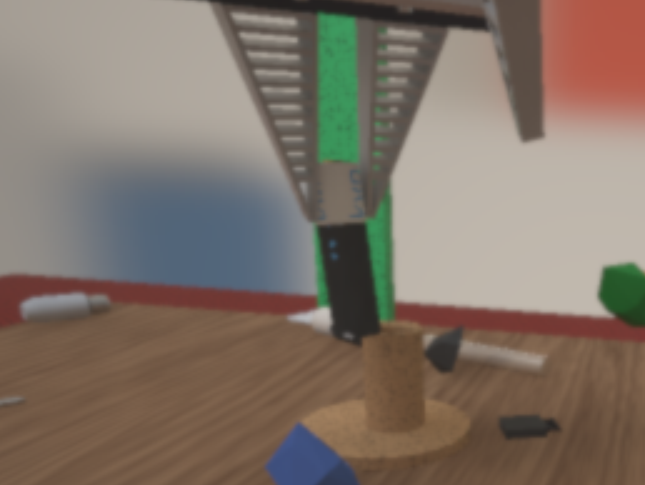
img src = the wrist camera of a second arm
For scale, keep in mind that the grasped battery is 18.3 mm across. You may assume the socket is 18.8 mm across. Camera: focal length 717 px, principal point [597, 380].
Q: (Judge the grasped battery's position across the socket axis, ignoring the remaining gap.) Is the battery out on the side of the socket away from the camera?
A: No
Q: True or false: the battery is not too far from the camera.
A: True
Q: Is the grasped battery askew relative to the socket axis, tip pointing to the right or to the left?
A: right
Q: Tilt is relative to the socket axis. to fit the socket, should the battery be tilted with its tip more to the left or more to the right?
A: left
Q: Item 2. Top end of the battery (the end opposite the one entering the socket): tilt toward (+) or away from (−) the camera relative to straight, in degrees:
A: -6°
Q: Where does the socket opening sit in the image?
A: [392, 327]
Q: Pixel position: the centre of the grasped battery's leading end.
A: [358, 335]
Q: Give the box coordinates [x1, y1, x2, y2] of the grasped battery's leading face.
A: [333, 330, 382, 339]
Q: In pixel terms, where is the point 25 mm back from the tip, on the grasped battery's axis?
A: [348, 271]
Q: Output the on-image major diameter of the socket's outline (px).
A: 45 px
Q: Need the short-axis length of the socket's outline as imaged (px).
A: 10 px
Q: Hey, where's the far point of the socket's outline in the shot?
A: [392, 322]
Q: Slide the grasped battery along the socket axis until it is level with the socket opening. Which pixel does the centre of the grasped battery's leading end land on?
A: [358, 341]
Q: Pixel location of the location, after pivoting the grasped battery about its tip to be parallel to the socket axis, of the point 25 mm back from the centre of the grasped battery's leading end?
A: [355, 271]
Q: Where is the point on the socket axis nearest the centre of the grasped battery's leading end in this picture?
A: [392, 321]
